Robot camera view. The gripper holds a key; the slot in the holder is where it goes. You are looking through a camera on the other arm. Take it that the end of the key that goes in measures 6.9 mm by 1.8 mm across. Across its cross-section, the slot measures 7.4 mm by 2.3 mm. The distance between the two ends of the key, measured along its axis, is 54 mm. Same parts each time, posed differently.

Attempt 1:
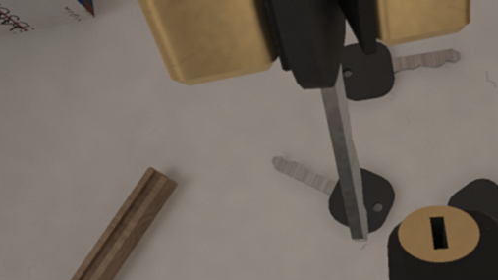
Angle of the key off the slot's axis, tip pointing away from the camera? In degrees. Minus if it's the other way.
+0.2

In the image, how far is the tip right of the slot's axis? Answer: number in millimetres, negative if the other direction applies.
-12.1

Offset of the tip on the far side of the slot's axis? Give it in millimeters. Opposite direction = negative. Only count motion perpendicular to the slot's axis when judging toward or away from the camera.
-0.3

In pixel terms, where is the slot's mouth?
[438, 232]

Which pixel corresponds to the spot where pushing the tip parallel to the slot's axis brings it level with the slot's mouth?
[362, 237]

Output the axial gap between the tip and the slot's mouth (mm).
0.2

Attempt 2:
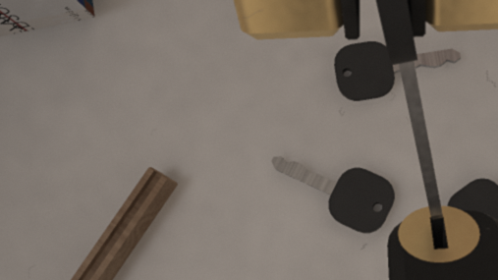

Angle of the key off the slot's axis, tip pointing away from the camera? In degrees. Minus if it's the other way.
+1.3

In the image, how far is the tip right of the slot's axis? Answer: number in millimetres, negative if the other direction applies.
-0.3

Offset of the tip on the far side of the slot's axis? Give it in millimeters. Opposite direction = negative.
+2.3

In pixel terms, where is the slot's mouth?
[438, 232]

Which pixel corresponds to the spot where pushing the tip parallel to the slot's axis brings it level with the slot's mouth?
[436, 222]

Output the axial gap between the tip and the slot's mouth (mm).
1.9

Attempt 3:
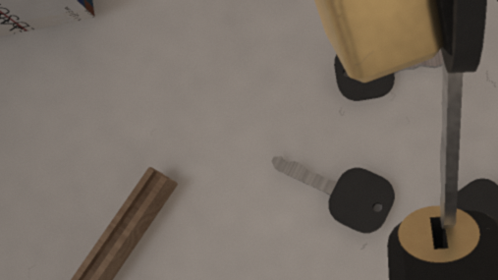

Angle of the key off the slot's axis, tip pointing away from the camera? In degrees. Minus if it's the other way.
0.0

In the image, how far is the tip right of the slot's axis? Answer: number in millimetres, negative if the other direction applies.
+1.2

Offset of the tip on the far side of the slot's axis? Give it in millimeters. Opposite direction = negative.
+2.0

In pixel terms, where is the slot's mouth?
[438, 232]

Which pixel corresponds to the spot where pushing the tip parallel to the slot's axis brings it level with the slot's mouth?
[446, 224]

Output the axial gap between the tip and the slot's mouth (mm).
0.1
